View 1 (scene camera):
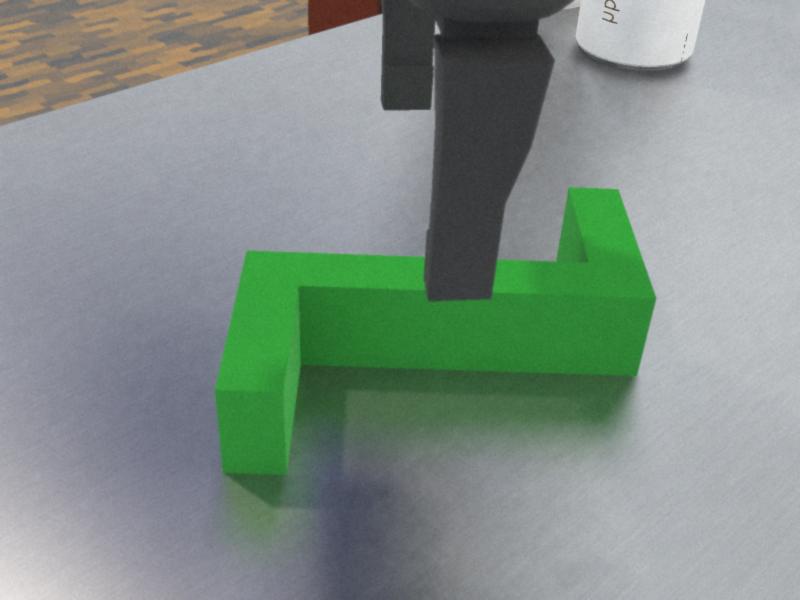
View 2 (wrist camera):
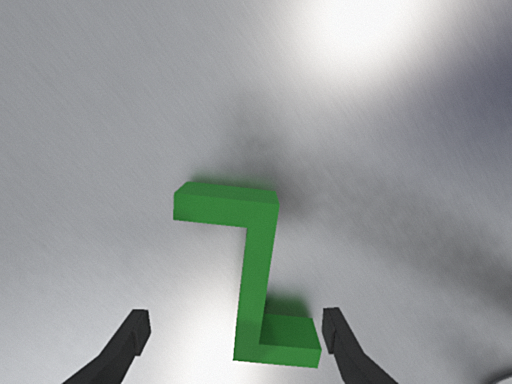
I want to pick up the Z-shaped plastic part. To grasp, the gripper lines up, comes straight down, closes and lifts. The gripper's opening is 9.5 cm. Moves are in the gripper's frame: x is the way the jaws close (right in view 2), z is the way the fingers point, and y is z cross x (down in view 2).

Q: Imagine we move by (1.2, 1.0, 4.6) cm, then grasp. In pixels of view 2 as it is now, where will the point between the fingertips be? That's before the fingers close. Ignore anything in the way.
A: (257, 283)

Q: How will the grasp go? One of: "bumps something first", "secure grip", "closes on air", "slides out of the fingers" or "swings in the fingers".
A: secure grip
